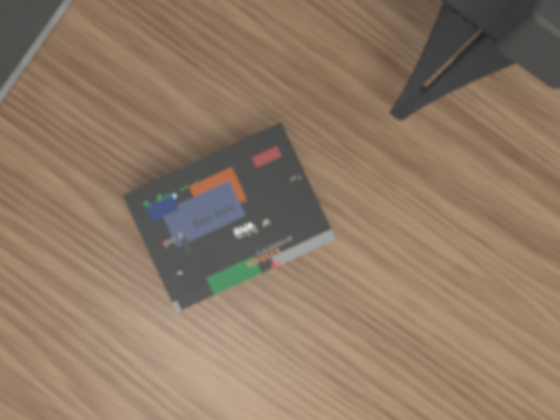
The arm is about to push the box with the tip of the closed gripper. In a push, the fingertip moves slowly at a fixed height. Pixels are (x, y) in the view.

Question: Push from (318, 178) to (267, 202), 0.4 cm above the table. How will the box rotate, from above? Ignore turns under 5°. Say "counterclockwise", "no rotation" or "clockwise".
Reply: no rotation
